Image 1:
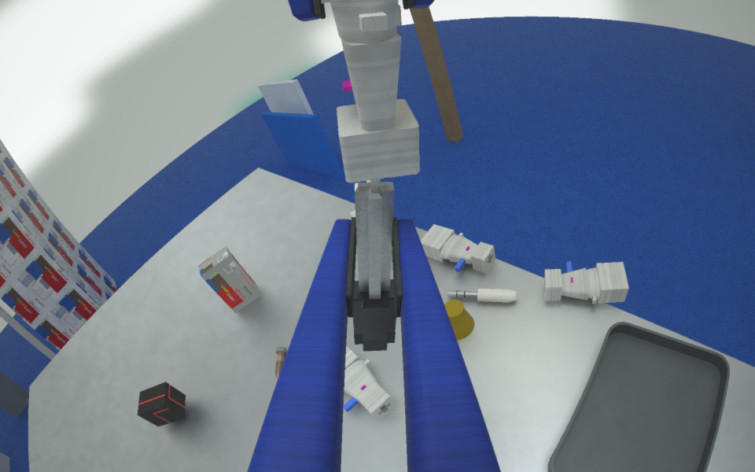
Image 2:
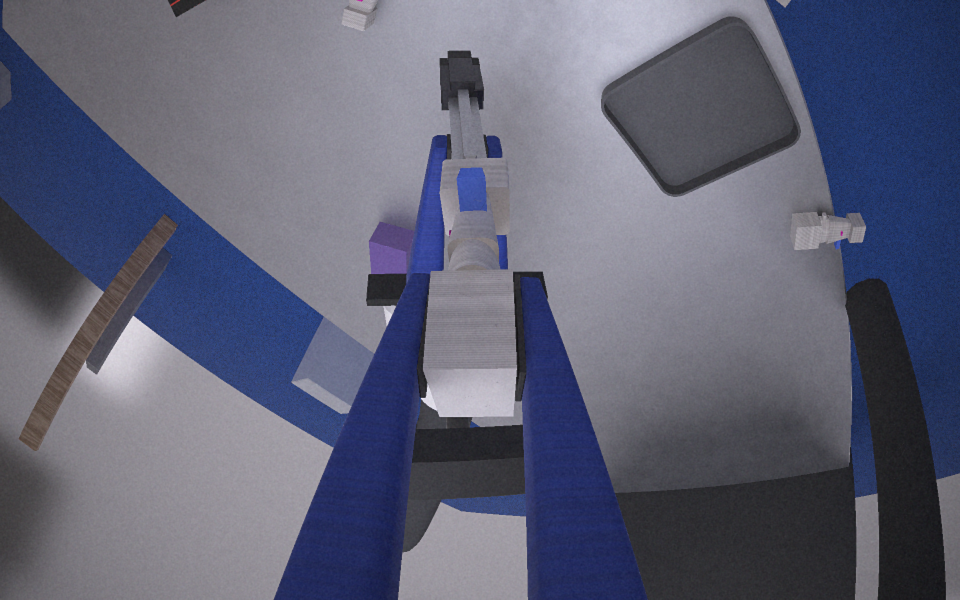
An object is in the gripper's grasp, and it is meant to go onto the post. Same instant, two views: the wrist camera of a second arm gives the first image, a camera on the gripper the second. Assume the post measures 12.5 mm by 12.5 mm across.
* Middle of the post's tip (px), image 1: (374, 184)
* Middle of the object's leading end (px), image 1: (378, 159)
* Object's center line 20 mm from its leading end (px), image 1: (373, 99)
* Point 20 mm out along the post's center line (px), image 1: (374, 126)
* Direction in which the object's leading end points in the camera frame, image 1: [0.08, 0.73, 0.68]
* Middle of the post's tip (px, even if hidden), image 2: (470, 171)
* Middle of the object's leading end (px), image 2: (476, 182)
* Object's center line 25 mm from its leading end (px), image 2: (475, 235)
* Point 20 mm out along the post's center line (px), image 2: (474, 208)
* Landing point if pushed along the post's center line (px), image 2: (474, 168)
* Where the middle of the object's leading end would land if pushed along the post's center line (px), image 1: (378, 181)

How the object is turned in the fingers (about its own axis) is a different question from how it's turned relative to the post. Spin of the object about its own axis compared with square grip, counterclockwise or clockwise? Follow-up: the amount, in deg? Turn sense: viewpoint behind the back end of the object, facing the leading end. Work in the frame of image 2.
4° counterclockwise

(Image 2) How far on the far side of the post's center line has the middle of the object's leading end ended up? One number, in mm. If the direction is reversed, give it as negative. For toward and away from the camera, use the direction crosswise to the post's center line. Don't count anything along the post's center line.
-1.2

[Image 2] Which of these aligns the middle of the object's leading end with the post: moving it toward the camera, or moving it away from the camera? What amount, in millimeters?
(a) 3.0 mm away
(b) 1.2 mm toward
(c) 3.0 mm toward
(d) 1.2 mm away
d

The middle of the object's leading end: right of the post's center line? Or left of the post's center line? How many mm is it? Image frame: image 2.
1.7 mm right

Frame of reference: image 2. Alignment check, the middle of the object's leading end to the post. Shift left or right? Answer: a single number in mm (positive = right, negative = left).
-1.7

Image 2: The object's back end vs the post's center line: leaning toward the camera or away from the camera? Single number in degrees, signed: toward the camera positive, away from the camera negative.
-1

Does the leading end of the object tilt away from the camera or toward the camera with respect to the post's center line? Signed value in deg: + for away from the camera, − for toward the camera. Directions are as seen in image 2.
-1

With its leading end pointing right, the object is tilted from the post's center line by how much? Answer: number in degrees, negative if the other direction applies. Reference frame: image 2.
5

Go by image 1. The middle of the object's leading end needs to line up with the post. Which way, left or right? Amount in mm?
1.5 mm left

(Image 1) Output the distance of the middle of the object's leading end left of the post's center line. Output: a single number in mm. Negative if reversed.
-1.5
